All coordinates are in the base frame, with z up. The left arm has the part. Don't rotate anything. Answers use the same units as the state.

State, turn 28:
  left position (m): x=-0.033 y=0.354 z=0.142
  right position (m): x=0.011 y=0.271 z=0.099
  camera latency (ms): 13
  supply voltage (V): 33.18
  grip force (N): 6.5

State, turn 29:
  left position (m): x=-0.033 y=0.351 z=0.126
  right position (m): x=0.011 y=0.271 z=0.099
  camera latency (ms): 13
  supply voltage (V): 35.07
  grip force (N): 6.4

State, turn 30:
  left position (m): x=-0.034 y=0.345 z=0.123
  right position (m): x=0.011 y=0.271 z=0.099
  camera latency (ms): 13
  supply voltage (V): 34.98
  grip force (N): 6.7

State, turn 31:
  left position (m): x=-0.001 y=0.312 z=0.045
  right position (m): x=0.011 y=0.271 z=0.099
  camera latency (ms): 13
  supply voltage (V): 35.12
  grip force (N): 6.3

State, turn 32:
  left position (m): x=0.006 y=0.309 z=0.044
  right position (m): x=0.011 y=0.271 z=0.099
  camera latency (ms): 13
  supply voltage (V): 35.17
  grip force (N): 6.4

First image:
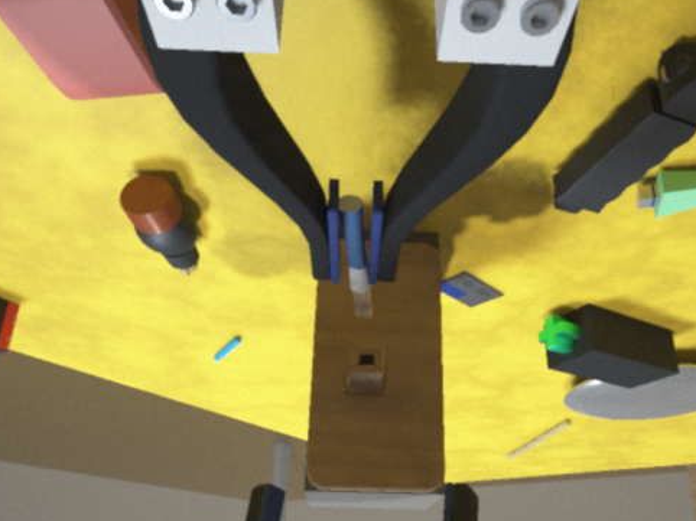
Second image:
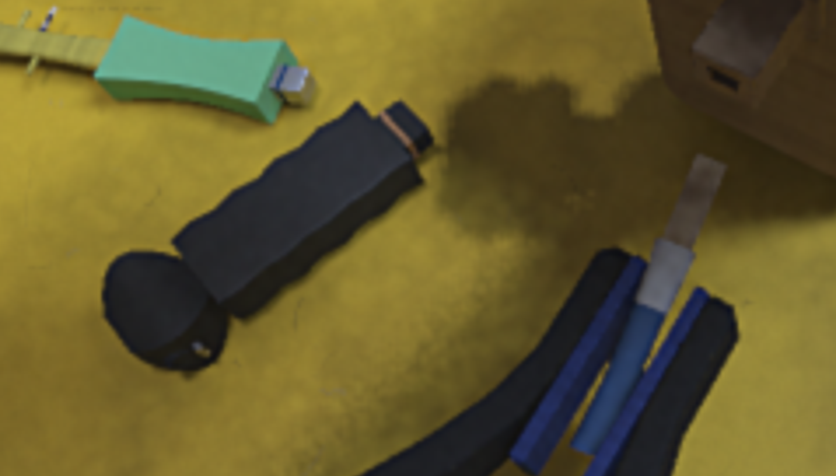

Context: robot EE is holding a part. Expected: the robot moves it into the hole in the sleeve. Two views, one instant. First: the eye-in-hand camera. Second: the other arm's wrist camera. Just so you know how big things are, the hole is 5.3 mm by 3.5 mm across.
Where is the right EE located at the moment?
x=0.011 y=0.271 z=0.099
